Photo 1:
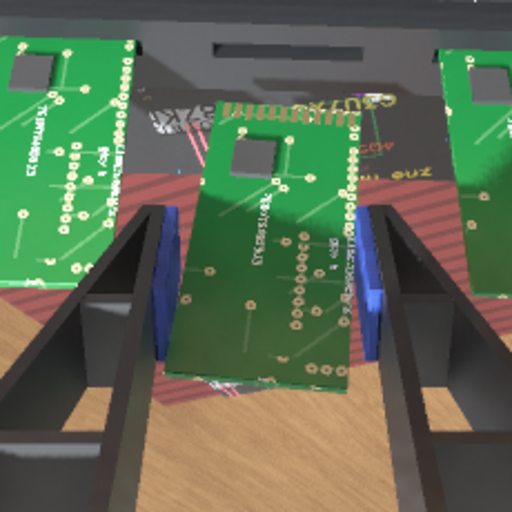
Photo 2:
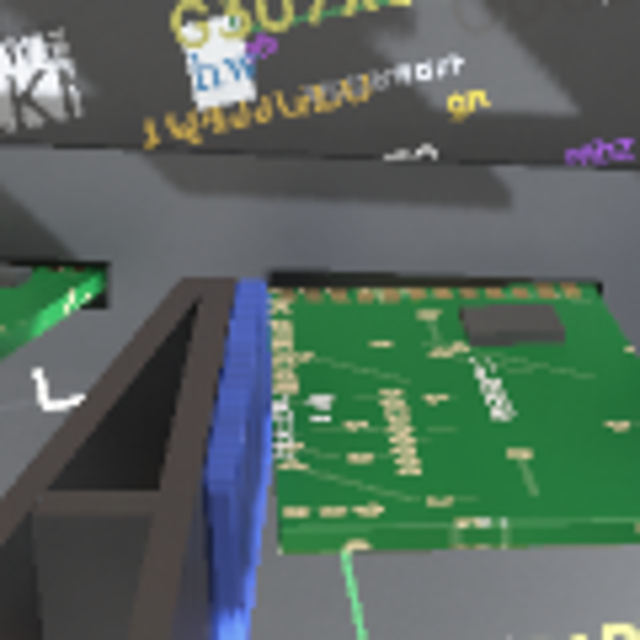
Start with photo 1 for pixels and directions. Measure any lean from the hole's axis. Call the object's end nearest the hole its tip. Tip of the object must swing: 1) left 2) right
1
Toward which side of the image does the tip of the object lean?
Right
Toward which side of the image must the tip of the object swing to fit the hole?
Left
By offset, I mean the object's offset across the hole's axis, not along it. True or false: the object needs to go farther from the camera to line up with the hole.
False
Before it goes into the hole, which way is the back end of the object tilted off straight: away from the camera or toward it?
The back end is tilted 7.7° toward the camera.
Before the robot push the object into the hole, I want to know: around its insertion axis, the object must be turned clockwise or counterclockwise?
Clockwise
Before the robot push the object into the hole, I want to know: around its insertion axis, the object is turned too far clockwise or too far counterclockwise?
Too far counterclockwise
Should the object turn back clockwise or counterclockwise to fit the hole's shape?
clockwise
